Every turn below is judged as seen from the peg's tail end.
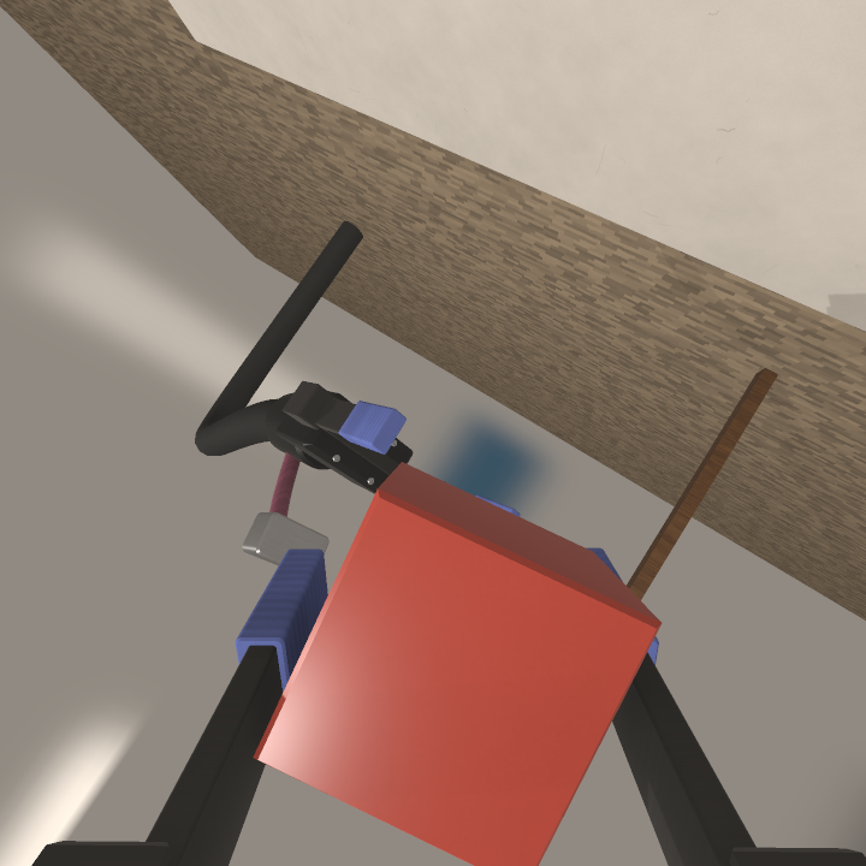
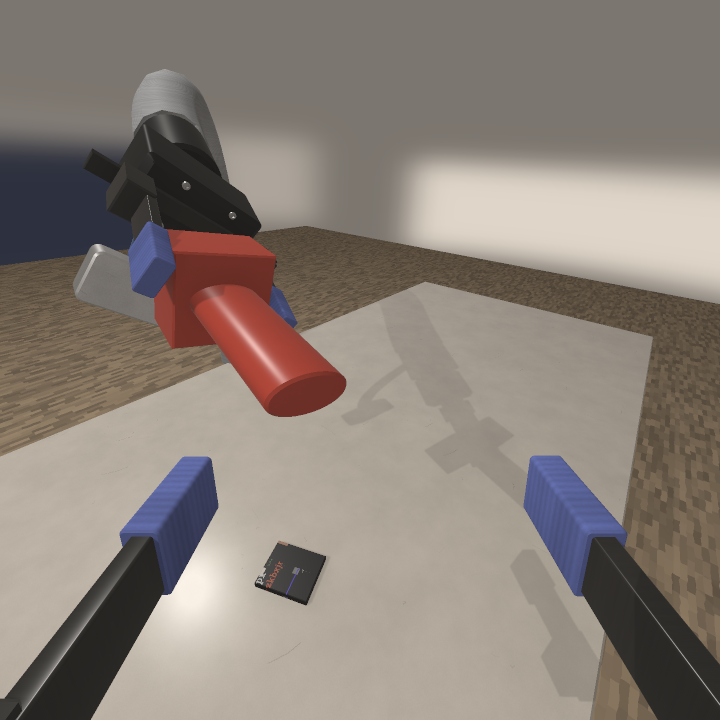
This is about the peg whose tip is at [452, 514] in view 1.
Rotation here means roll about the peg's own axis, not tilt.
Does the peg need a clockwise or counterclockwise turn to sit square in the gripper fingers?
Counterclockwise

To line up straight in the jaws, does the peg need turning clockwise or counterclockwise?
Counterclockwise

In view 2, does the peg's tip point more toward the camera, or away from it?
Toward
